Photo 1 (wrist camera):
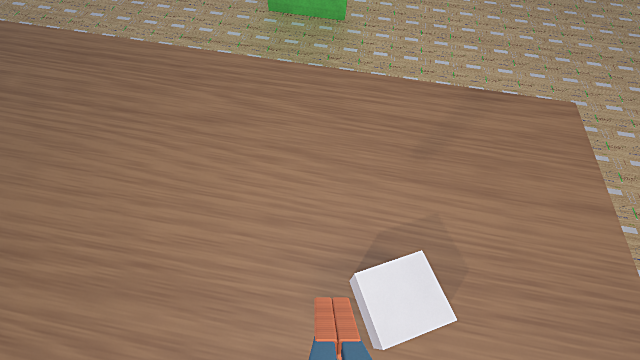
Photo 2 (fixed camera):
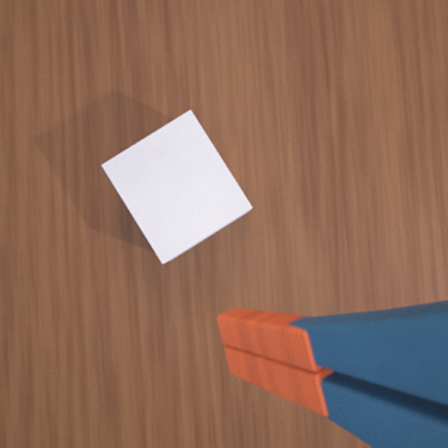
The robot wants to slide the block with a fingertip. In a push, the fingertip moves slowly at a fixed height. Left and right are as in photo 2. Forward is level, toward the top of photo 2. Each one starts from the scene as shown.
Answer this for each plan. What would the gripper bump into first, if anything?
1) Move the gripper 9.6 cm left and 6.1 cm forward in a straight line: Nothing
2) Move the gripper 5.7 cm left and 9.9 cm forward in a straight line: Nothing
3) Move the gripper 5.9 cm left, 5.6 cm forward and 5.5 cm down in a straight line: Nothing
